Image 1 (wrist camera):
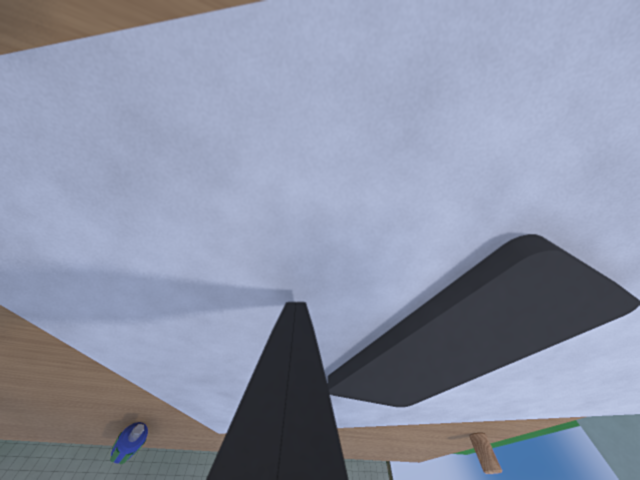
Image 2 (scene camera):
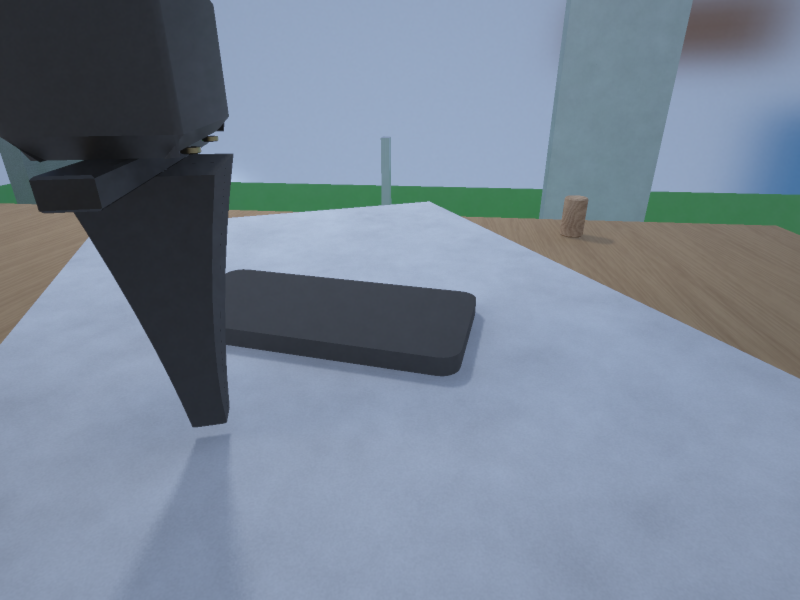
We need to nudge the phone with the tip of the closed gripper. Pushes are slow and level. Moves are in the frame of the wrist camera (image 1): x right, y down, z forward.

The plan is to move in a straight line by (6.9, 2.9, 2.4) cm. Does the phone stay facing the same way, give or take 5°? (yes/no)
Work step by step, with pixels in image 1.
The push goes from (296, 307) to (422, 345).
In image 1, it goes mostly right.
The center of mass is at (442, 352).
The push's line passes through the center of mass.
Pushing right, through the center of mass, slides it with almost no turn.
Answer: yes
